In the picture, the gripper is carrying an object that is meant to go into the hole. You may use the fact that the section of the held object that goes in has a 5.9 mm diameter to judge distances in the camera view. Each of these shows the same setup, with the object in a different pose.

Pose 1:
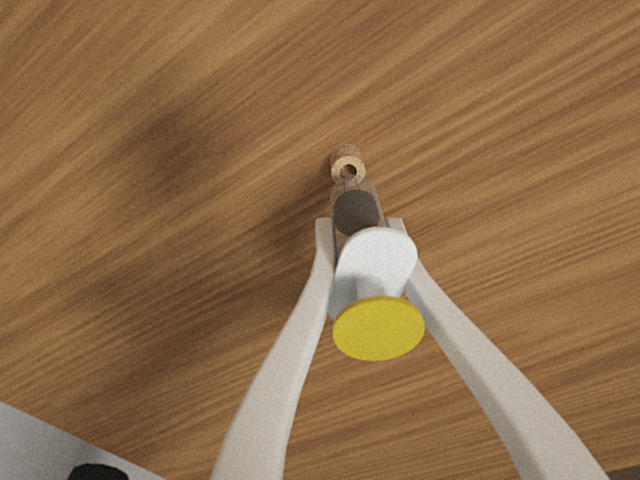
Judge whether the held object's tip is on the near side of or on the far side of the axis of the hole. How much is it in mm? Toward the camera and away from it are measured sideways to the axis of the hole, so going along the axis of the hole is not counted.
0.0 mm
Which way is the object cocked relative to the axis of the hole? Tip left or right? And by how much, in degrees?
0.0°
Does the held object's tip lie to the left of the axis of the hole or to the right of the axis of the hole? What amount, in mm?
0.0 mm
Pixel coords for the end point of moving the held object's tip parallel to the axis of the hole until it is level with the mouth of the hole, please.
(348, 172)
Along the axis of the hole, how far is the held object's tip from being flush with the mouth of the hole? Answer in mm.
6.5 mm

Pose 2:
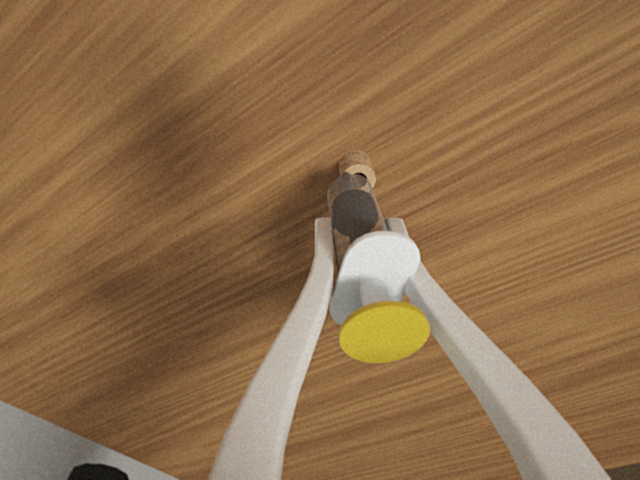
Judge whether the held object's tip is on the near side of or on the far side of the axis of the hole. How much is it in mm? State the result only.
Near side, 2.7 mm
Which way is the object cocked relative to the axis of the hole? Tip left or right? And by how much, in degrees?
Left, 2.3°
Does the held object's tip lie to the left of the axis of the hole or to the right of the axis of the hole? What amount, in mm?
Left, 4.5 mm
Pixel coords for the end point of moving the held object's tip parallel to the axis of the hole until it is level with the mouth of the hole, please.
(345, 176)
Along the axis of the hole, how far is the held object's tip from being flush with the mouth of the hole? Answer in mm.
0.6 mm

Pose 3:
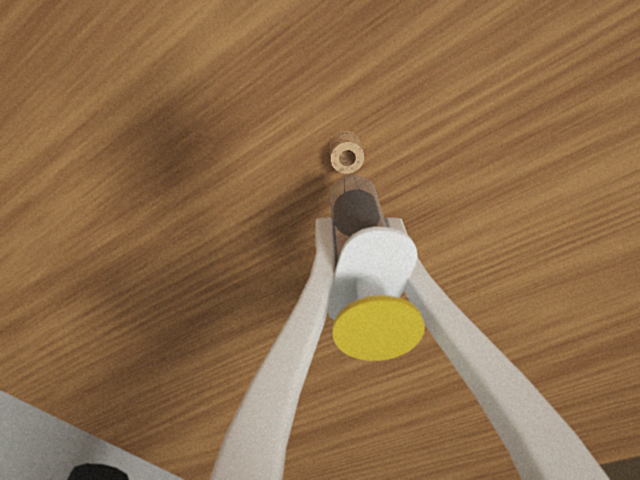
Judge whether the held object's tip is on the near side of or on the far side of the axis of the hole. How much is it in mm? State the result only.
Far side, 3.6 mm
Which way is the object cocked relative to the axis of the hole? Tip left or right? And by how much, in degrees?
0.0°
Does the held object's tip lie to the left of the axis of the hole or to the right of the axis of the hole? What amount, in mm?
Left, 0.7 mm
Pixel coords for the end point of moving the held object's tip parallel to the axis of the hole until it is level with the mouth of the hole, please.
(347, 166)
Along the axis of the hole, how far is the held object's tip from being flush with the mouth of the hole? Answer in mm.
11.9 mm
